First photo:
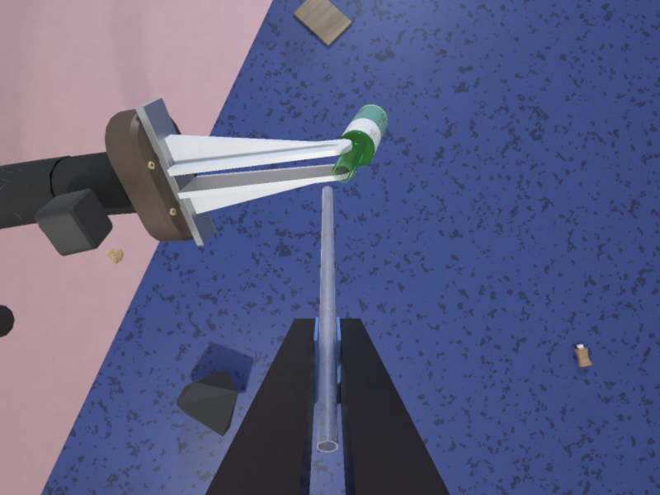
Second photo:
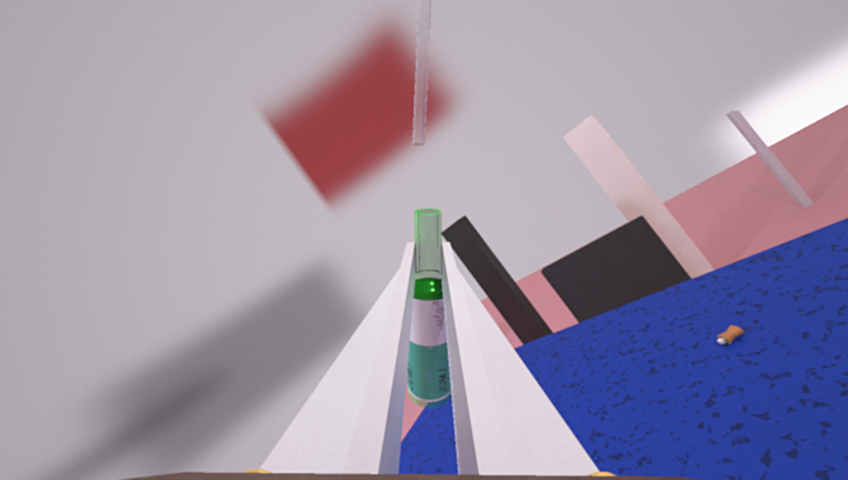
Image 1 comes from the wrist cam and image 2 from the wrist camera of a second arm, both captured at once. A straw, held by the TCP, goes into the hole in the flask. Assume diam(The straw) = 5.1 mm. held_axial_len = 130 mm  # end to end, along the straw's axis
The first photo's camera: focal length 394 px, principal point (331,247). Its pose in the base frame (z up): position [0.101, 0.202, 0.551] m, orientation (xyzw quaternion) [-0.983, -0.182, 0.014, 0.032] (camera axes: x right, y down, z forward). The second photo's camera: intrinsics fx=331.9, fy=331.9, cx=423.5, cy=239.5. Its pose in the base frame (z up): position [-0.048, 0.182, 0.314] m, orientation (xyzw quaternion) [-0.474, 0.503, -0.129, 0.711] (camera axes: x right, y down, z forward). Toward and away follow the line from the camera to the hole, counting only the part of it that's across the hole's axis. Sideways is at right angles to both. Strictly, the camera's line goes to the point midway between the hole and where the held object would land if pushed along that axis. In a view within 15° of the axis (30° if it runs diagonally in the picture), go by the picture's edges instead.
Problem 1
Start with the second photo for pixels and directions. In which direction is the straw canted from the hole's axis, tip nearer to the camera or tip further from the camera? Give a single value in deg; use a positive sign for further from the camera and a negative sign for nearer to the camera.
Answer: -14
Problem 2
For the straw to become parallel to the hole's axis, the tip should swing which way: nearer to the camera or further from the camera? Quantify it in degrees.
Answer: further, 14 degrees
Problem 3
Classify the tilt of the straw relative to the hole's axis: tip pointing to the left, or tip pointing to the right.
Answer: left
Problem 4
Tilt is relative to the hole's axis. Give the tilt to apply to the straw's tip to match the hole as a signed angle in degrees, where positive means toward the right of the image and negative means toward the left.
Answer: +4°
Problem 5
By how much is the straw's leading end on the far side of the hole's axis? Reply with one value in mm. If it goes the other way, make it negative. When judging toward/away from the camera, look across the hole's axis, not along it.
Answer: 0
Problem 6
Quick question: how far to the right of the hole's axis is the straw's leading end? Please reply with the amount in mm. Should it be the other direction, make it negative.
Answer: -3
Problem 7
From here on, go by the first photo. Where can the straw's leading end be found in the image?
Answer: (327,190)
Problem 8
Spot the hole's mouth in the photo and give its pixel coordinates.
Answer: (342,173)
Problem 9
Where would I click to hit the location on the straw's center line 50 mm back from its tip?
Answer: (327,248)
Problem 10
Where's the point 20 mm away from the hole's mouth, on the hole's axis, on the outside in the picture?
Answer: (334,188)
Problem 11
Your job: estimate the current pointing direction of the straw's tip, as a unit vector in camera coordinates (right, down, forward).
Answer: [-0.01, -0.58, 0.81]
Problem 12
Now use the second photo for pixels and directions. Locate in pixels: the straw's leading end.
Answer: (418,144)
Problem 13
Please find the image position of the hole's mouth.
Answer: (427,211)
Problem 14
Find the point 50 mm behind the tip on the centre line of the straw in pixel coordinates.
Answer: (424,20)
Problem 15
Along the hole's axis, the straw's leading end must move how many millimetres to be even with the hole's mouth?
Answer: 29 mm
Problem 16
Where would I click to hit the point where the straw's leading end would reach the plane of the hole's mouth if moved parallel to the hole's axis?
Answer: (420,211)
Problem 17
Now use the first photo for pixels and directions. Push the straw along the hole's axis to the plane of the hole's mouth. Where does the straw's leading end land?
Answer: (340,167)
